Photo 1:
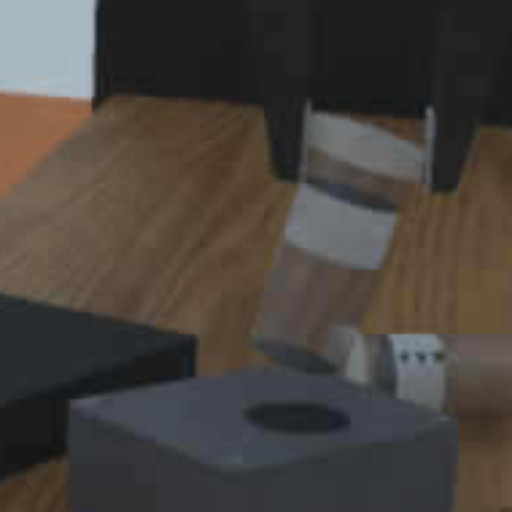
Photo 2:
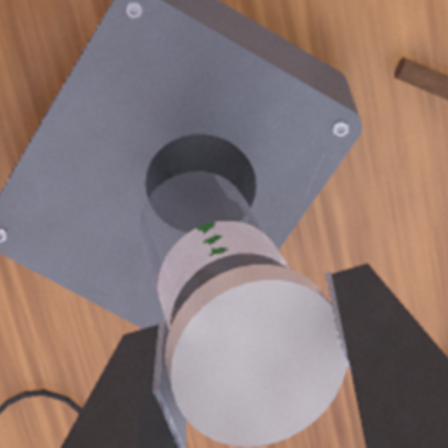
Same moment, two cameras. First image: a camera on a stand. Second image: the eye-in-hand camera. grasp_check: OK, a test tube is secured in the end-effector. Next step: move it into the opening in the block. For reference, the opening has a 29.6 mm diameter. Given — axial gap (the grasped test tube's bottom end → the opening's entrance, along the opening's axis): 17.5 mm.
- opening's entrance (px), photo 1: x=297, y=417
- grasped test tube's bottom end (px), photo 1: x=296, y=357
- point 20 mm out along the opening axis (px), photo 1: x=302, y=347
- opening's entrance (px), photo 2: x=200, y=185
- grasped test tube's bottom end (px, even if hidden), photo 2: x=193, y=222
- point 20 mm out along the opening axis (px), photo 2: x=197, y=222
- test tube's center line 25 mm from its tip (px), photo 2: x=215, y=267
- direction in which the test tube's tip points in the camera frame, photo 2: [-0.20, -0.20, 0.96]
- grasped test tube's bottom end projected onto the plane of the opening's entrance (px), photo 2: x=196, y=190
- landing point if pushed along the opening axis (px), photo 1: x=292, y=418

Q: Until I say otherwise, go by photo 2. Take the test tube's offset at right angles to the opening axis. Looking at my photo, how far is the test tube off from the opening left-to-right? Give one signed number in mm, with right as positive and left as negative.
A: -1.0 mm

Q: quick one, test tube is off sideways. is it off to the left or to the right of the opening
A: to the left

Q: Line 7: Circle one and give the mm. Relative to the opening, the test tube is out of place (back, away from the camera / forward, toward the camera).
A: Back, away from the camera, 1.5 mm

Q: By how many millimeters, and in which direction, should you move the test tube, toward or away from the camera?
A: 1.5 mm toward the camera

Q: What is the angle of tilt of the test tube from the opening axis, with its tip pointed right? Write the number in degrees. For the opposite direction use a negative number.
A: -13

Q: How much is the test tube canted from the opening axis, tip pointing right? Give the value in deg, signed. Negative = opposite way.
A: -13

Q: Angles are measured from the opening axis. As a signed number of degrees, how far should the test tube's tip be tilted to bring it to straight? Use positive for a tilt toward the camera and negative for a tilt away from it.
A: +6°
